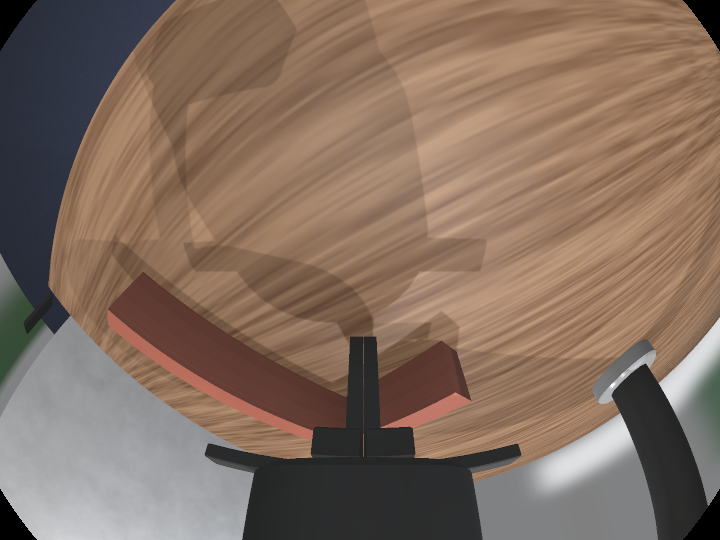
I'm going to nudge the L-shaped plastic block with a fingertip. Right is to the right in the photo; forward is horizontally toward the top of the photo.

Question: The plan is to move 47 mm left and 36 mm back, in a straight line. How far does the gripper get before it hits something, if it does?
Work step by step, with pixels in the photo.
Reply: Path of the gripper's tip: [363, 348] to [284, 383]
Height above the table: 7 mm to 7 mm
After 43 mm, a finger hits the L-shaped plastic block at [288, 421].
Answer: About 43 mm
